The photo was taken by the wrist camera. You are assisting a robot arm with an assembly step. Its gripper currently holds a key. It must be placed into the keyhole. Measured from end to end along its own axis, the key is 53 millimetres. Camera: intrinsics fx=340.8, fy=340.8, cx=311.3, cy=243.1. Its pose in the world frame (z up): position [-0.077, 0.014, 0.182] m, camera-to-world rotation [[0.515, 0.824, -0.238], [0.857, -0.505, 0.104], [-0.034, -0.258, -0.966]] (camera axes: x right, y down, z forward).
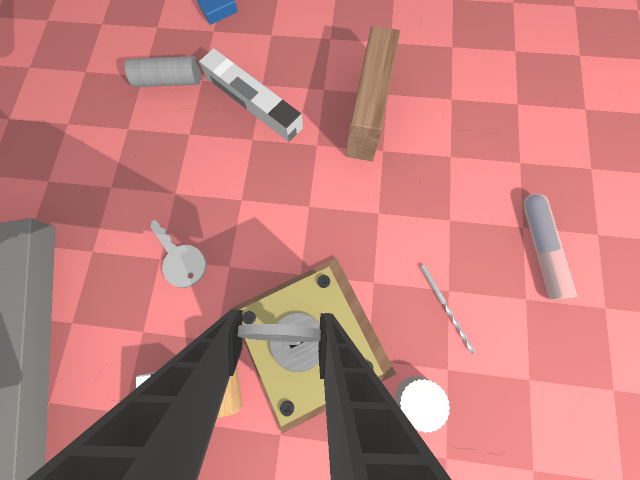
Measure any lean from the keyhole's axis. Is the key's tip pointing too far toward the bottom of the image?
Yes

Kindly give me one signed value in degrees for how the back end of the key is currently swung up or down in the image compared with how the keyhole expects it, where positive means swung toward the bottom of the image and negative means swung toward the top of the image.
-5.4°

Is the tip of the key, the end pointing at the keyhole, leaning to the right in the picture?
Yes

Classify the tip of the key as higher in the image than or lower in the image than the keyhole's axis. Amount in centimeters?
Lower, 0.03 cm

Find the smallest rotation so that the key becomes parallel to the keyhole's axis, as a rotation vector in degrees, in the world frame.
[1, 6, 0]

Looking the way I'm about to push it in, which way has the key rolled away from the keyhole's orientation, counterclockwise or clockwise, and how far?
Clockwise, 27.7°.

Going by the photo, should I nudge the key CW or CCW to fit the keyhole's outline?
Nudge it 27.7° CCW.

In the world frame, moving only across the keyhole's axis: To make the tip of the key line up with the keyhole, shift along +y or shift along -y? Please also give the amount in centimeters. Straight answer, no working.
+y, 0.12 cm

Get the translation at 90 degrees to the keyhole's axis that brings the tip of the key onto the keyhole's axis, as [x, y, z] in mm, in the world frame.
[0.3, 1.2, 0.0]

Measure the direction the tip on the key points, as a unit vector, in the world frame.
[0.11, -0.01, -0.99]
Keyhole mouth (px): (297, 341)
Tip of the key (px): (294, 342)
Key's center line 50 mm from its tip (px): (274, 330)
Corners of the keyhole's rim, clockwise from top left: (288, 343), (304, 334), (307, 340), (290, 348)
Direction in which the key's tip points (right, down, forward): [0.08, 0.35, 0.93]
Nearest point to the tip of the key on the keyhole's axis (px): (297, 341)
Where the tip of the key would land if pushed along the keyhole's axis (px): (295, 342)
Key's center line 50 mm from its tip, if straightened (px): (281, 346)
